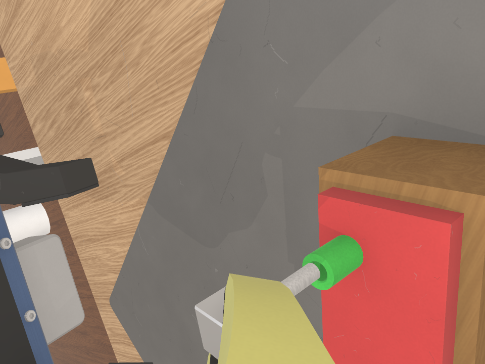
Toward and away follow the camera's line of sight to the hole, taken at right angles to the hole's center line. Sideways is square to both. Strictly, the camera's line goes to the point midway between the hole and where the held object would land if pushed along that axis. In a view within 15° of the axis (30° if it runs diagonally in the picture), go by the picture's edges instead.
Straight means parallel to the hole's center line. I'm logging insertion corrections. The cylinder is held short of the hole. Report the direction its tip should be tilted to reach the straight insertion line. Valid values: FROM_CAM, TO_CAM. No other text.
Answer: FROM_CAM
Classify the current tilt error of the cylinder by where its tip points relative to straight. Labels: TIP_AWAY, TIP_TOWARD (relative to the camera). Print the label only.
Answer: TIP_TOWARD
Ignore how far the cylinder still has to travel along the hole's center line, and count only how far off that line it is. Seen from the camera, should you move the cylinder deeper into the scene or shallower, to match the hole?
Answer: Deeper
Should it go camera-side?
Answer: No.
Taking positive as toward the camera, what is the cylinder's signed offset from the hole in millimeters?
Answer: +3.8 mm
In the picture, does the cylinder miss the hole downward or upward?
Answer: It misses upward in the picture.
